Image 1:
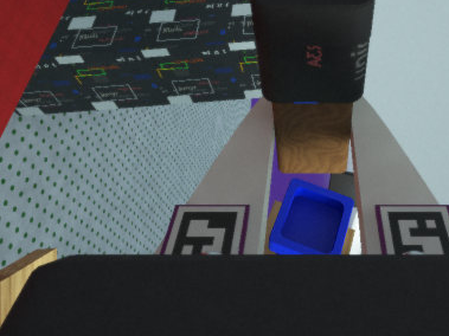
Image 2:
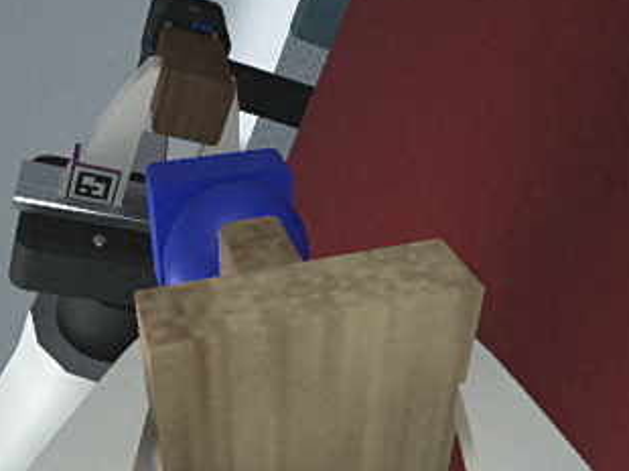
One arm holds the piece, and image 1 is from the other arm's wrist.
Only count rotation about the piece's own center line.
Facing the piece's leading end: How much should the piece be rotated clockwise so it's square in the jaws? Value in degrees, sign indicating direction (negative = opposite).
2
